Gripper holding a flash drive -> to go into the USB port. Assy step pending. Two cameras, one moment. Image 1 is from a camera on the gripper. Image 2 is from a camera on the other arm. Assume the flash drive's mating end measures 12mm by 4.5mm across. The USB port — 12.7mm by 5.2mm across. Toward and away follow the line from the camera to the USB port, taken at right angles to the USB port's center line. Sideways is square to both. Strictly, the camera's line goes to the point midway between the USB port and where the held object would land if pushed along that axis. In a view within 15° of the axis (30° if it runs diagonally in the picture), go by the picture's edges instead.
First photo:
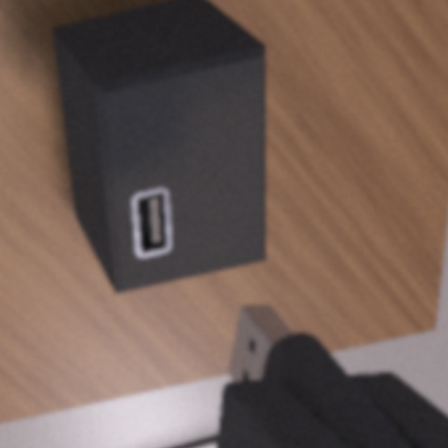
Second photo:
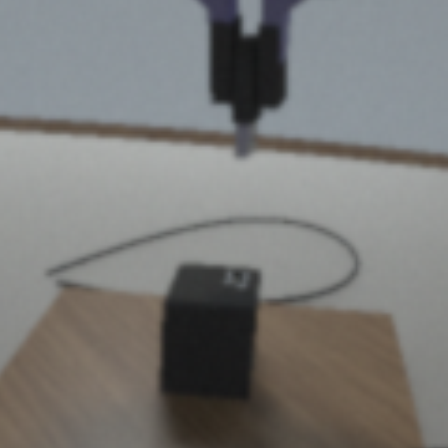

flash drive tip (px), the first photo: (248, 338)
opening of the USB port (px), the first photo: (152, 223)
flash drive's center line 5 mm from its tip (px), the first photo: (262, 358)
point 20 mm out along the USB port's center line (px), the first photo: (189, 281)
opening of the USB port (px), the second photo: (237, 278)
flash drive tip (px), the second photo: (244, 154)
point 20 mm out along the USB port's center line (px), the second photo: (241, 223)
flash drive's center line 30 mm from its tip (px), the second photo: (249, 65)
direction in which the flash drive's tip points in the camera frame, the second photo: [-0.04, 0.92, 0.39]
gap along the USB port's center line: 45 mm
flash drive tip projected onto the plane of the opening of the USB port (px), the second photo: (236, 284)
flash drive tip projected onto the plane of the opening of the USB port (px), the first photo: (149, 194)
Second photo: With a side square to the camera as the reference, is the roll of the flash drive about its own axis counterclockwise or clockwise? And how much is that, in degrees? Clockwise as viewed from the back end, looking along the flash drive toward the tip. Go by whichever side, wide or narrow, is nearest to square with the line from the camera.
Hard to tell from this view: somewhere between 39.0° clockwise and 10.0° counterclockwise. A closer look or another angle would help.
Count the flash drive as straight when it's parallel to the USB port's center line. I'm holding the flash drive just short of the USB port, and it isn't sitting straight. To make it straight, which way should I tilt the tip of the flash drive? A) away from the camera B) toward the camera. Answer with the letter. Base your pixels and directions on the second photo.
B
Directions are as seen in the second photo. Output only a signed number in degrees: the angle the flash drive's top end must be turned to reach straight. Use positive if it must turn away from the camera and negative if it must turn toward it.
3.1
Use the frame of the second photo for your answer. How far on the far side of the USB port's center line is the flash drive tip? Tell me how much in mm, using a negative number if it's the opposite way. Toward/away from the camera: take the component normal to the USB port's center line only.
-6
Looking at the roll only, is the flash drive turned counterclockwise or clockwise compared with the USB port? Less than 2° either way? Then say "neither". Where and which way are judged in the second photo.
clockwise
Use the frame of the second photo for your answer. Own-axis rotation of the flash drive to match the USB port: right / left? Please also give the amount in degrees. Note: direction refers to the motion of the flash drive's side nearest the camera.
right, 11.5°
